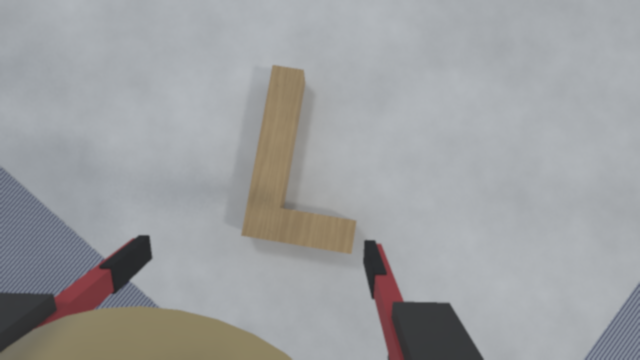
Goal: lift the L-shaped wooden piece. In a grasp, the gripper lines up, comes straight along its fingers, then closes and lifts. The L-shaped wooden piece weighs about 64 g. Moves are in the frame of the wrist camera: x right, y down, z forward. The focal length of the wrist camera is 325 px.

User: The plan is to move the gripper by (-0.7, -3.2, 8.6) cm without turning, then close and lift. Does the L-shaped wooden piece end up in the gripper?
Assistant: Yes.

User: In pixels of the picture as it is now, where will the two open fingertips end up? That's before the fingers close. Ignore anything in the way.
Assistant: (203, 178) and (337, 181)

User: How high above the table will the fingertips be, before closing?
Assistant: 2.1 cm

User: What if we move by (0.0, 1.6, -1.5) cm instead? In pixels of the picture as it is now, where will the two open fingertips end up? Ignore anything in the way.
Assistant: (132, 293) and (368, 298)

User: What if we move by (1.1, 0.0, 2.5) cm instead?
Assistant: (196, 237) and (377, 241)

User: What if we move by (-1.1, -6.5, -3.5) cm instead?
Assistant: (67, 83) and (344, 89)

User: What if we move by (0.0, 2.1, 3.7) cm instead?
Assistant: (184, 270) and (354, 274)
